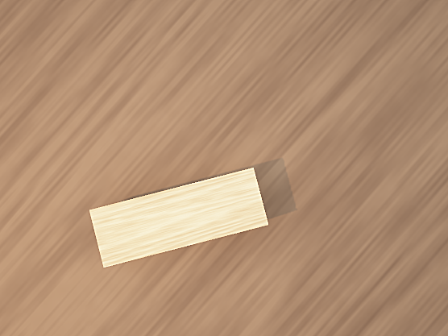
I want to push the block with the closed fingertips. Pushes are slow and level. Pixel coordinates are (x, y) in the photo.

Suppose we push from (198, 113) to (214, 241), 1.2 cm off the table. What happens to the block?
It slides, and turns clockwise by about 45° (seen from above).
